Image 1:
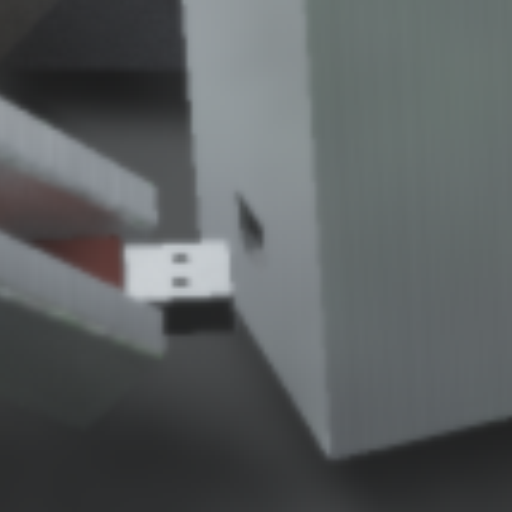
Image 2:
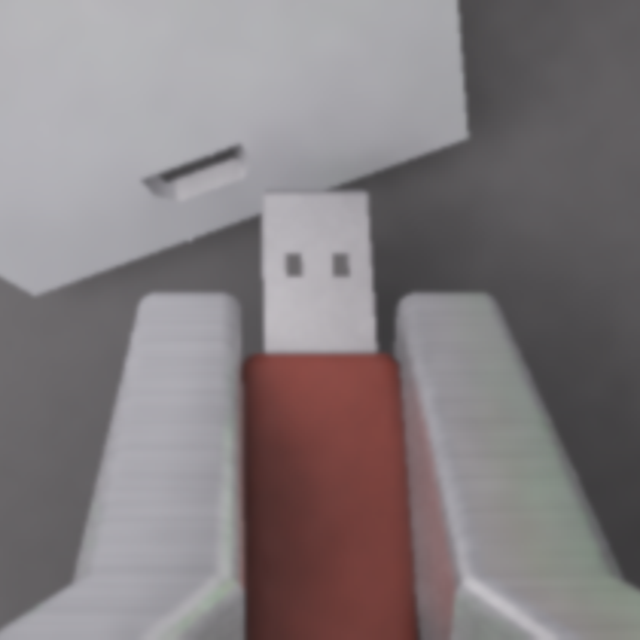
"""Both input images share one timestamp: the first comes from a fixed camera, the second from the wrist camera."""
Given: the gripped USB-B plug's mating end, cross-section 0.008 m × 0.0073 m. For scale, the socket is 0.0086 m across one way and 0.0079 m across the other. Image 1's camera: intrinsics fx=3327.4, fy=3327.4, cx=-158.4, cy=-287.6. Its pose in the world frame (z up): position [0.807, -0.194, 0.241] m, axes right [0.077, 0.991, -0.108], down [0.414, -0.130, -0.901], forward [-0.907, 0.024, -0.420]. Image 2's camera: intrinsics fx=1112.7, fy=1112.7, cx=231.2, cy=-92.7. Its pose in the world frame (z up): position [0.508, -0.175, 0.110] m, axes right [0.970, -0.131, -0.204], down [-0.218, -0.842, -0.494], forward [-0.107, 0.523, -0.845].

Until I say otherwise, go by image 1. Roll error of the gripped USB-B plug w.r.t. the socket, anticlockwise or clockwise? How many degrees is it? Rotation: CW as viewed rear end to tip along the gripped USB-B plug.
Clockwise, 12 degrees
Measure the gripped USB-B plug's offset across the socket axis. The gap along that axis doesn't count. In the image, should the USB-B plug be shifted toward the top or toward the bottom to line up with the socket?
Toward the top
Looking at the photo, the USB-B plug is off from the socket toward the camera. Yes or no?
Yes
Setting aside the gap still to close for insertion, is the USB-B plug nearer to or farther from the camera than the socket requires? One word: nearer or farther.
nearer
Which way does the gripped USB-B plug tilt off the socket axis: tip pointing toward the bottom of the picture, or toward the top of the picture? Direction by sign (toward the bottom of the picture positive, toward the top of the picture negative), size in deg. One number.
10
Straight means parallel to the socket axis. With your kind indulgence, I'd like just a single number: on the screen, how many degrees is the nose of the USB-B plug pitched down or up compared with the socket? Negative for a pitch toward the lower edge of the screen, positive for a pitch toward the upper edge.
-10°
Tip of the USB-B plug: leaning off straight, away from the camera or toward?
Toward
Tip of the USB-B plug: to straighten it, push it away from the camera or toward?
Away
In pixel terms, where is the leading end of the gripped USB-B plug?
x=233, y=290
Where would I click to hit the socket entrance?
x=251, y=237
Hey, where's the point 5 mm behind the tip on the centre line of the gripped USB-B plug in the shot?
x=188, y=292
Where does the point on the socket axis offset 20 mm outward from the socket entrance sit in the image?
x=84, y=276
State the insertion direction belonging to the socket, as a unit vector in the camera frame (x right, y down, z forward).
[0.97, -0.19, 0.17]
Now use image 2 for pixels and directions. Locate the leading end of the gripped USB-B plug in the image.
x=311, y=202
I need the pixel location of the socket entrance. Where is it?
x=201, y=175
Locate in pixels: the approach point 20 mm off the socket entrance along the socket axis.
x=274, y=430
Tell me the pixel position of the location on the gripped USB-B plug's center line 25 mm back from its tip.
x=324, y=563
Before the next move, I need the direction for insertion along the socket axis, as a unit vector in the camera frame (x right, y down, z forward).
[-0.28, -0.80, 0.53]
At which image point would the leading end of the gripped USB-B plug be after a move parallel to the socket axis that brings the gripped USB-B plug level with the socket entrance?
x=292, y=145
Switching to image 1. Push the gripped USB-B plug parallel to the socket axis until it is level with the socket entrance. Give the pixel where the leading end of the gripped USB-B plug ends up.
x=276, y=280
